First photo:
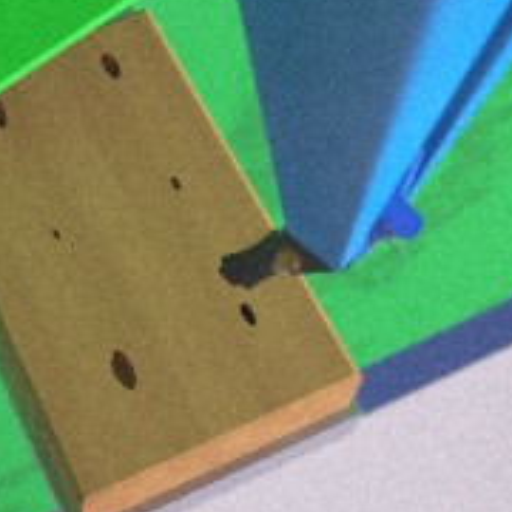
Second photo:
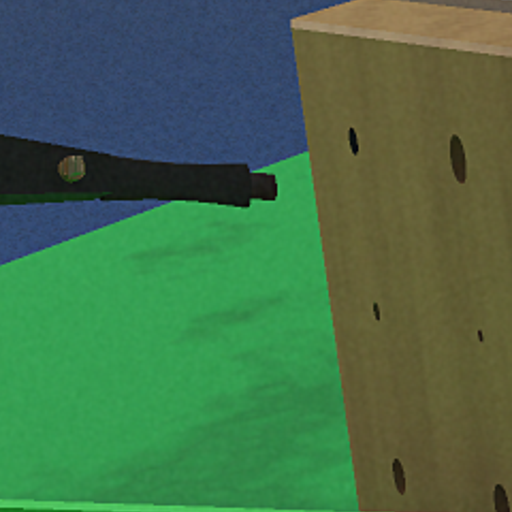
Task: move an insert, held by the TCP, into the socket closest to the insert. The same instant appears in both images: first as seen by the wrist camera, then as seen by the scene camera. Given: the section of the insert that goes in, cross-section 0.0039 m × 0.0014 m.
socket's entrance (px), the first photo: [247, 314]
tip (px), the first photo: [227, 276]
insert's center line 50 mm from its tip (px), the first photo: [361, 215]
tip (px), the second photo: [274, 187]
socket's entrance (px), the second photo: [353, 141]
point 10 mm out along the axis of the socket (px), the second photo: [300, 160]
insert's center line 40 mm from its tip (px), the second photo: [9, 172]
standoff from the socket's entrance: 19 mm
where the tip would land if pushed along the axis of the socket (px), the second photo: [376, 149]
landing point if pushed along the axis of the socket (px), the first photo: [218, 323]
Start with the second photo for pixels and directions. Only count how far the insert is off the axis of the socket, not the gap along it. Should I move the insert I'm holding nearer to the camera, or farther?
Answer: I should move it farther.
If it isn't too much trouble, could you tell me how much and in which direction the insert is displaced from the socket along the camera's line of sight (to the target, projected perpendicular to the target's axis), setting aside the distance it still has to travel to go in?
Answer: 5 mm toward the camera
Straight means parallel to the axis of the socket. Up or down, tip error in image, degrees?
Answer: Down 20°
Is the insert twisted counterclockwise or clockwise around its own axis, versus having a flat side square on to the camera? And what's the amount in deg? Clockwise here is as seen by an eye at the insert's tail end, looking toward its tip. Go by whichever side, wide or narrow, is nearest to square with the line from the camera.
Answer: Unclear from this view: somewhere between 12° clockwise and 20° counterclockwise. I'd look again from closer, or from another side.
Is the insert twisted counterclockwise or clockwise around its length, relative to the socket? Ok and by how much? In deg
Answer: Can't tell exactly from this view: somewhere between 11° counterclockwise and 41° counterclockwise. A closer look or another angle would help.
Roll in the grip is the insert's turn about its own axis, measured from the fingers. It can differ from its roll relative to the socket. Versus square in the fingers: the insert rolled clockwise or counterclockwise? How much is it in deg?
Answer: Unclear from this view: somewhere between 25° clockwise and 5° counterclockwise. I'd look again from closer, or from another side.
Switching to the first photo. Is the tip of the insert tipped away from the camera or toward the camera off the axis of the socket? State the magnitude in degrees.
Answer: away, 13°
